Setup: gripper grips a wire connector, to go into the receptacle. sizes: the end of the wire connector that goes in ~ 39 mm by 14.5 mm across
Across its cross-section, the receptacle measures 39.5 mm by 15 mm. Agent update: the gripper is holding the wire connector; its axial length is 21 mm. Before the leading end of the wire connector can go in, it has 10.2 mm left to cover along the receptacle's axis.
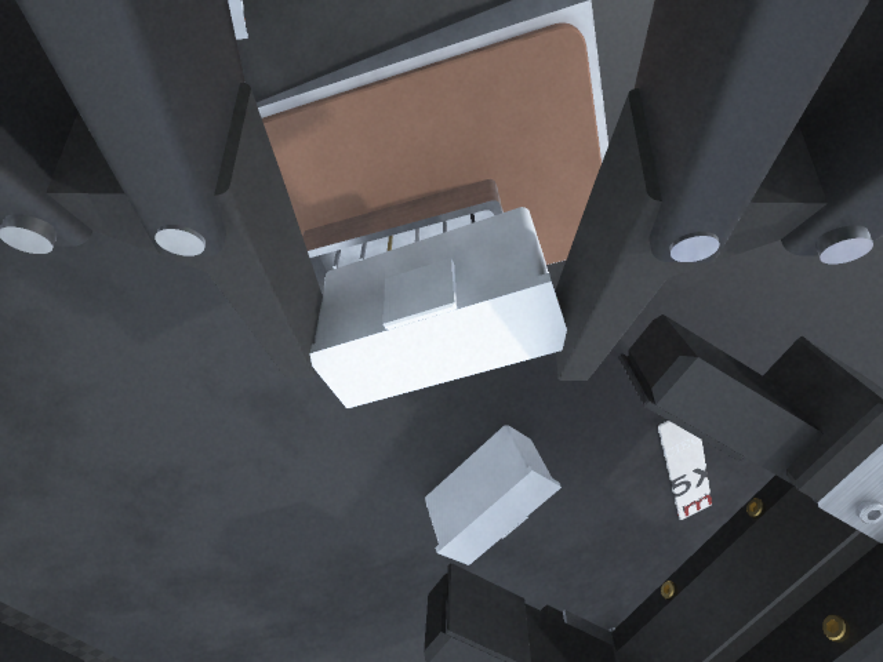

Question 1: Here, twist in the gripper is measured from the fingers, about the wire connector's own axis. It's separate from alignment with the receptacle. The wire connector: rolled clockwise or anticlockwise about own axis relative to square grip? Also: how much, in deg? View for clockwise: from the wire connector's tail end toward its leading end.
22 degrees anticlockwise
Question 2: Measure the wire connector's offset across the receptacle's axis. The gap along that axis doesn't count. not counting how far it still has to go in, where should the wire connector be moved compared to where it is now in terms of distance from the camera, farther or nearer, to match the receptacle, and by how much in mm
farther, 6 mm
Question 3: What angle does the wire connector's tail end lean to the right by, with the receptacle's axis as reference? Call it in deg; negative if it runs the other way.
1
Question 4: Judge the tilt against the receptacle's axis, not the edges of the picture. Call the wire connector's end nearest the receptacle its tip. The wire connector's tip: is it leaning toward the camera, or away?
toward
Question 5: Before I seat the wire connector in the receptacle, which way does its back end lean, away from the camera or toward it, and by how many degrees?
Away from the camera, by 5 degrees.
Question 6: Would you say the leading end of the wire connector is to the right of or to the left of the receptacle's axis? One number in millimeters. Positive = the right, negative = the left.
5
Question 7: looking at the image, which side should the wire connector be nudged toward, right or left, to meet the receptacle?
left
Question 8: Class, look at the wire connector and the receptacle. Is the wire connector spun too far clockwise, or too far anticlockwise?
anticlockwise
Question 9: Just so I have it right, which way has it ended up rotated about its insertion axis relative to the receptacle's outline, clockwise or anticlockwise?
Anticlockwise
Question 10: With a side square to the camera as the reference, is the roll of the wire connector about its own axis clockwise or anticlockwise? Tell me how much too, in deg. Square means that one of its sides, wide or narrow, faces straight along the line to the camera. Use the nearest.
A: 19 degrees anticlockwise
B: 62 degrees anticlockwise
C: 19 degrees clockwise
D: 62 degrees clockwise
A
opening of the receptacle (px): (407, 265)
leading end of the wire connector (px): (435, 268)
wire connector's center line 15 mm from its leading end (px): (437, 325)
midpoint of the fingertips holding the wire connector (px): (437, 337)
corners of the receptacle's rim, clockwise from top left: (303, 259), (492, 208), (509, 270), (332, 315)
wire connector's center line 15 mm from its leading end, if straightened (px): (435, 318)
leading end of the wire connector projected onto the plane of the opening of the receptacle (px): (435, 240)
